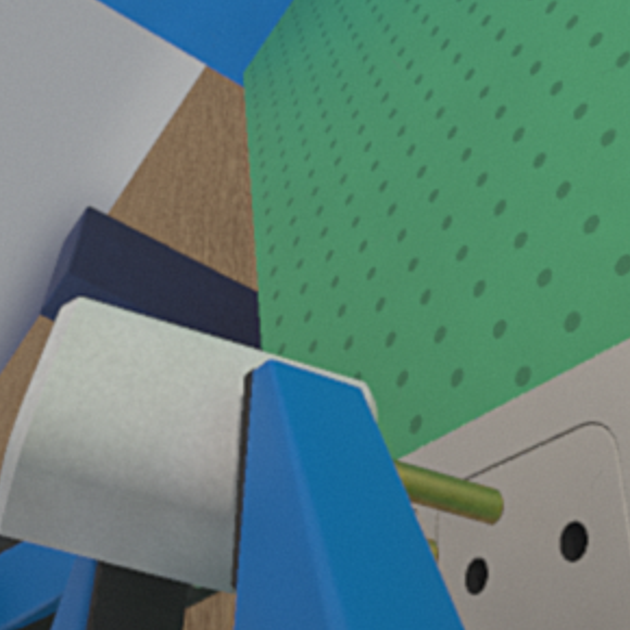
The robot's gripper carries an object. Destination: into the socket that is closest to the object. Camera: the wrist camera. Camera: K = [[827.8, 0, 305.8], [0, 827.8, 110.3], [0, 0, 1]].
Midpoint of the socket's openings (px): [522, 559]
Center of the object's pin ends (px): [464, 533]
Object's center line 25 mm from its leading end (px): [291, 485]
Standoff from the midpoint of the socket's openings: 10.7 mm
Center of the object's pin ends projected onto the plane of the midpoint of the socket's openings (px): [522, 560]
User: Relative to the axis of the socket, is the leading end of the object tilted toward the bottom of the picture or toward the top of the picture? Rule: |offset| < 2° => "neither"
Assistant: Up
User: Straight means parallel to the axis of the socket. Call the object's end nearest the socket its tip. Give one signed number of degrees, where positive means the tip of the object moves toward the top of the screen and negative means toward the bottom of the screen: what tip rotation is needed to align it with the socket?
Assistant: -8
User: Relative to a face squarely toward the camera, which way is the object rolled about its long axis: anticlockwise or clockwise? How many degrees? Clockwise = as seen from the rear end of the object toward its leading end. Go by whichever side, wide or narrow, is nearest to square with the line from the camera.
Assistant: 25° anticlockwise
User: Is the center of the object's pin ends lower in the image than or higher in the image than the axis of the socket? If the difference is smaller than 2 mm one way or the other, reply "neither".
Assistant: neither
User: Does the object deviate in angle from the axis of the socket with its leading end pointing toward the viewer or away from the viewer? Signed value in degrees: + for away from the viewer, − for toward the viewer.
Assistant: -12
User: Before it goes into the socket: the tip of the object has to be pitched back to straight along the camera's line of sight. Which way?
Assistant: Away from the lens
